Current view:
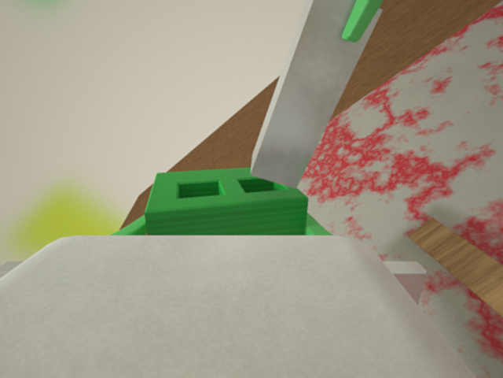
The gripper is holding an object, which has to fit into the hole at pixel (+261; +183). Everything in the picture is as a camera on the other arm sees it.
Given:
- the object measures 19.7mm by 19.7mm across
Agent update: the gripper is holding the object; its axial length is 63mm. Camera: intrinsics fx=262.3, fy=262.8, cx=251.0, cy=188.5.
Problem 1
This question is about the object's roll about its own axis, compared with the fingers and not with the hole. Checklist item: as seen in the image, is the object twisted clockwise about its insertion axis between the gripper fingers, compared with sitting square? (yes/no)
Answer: Yes

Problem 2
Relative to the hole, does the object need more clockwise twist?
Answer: No.

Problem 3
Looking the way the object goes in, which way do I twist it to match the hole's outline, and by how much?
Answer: Counterclockwise, 14.8°

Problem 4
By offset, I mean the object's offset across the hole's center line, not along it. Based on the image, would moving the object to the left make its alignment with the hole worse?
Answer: No

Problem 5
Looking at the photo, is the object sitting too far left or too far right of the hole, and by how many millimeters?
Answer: Too far right, 5.3 mm

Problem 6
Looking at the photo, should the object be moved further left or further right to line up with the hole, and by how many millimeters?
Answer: Further left, 5.3 mm

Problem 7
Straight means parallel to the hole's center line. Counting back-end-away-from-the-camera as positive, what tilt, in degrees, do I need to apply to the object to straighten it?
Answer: 10.1 degrees

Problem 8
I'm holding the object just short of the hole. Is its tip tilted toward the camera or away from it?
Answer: Away from the camera.

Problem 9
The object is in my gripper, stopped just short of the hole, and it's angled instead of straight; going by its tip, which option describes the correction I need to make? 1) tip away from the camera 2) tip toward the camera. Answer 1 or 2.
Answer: 2

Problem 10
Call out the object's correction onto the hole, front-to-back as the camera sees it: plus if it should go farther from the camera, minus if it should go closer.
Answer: +16.7 mm

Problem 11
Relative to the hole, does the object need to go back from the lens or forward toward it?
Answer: Back from the lens, 16.7 mm.

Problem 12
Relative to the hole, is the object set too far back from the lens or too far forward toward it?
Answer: Too far forward toward the lens, 16.7 mm.

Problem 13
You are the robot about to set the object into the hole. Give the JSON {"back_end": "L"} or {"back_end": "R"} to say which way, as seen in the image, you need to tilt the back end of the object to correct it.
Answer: {"back_end": "L"}
